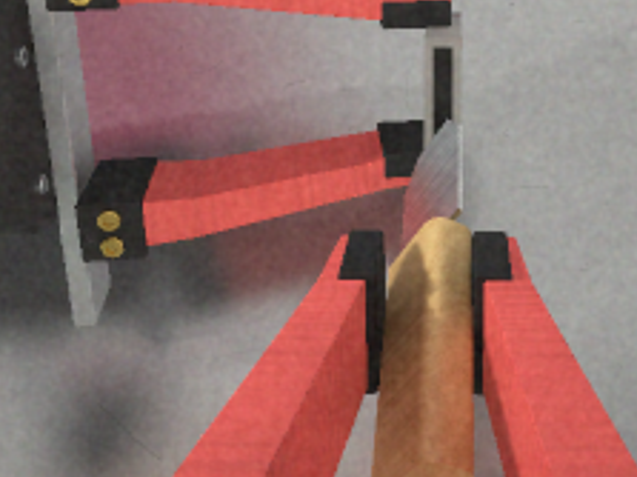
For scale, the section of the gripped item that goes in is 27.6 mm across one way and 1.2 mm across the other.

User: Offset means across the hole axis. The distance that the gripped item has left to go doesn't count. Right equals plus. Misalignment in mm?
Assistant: -2.0 mm

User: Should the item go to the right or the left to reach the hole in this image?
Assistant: The right

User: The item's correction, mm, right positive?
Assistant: 2.0 mm

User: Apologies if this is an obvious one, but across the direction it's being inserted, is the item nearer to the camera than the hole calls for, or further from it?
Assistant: further

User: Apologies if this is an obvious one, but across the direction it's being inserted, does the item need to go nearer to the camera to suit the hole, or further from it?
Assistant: nearer

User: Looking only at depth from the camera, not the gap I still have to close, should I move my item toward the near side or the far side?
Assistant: Toward the near side.

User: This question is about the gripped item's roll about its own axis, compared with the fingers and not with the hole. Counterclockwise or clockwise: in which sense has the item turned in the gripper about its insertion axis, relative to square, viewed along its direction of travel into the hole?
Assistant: Clockwise

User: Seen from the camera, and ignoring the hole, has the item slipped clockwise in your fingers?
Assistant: Yes

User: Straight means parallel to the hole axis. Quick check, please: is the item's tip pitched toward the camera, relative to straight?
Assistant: Yes

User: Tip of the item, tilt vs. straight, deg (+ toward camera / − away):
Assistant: 19.9°

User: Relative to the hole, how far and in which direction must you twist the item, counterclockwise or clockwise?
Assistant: Twist it 29.2° counterclockwise.

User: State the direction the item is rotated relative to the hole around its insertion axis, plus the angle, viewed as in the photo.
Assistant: clockwise, 29.2°
